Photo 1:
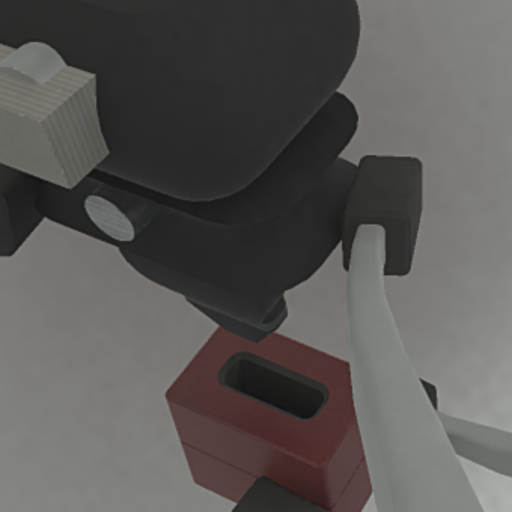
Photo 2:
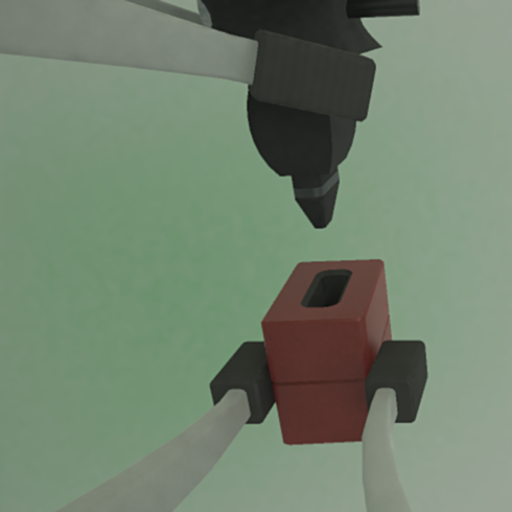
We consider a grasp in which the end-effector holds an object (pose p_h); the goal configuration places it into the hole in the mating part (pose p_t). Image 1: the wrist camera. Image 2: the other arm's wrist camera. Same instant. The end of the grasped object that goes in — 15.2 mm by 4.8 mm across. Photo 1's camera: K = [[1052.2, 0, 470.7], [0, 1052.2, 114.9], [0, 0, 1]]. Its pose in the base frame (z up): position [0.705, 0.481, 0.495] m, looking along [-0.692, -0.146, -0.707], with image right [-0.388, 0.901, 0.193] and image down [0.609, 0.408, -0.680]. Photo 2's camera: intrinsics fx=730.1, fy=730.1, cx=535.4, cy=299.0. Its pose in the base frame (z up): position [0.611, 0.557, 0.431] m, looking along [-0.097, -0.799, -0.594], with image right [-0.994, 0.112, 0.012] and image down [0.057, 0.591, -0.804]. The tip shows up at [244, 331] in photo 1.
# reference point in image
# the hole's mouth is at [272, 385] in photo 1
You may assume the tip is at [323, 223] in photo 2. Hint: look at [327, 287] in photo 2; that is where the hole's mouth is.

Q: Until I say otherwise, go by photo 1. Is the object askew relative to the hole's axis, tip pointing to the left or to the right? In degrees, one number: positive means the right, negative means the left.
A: +2.8
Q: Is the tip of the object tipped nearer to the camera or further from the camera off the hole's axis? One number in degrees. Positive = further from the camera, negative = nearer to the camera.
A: -1.0
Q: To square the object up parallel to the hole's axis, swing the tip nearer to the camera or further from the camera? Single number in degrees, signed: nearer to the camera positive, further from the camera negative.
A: -1.0
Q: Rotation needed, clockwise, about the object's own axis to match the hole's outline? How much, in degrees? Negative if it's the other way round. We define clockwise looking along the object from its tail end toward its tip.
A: -1.3
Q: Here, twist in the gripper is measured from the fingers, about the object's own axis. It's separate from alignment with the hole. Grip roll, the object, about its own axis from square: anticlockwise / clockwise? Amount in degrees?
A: clockwise, 23.3 deg
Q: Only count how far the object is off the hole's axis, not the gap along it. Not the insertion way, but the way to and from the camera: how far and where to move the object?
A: 2.2 mm closer to the camera
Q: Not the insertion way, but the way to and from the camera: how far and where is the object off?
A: 2.2 mm too far from the camera
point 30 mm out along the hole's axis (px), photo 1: [243, 246]
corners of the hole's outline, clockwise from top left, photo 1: [238, 353], [328, 391], [309, 419], [218, 379]
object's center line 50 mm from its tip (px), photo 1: [154, 45]
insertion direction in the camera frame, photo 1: [0.00, 0.75, 0.66]
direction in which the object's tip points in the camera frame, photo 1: [0.05, 0.75, 0.66]
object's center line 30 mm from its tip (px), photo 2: [296, 42]
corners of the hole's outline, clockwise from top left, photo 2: [321, 271], [349, 270], [334, 305], [303, 306]
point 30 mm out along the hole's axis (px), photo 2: [303, 115]
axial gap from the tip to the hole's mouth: 10.7 mm
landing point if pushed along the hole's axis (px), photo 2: [331, 280]
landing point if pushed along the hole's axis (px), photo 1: [255, 376]
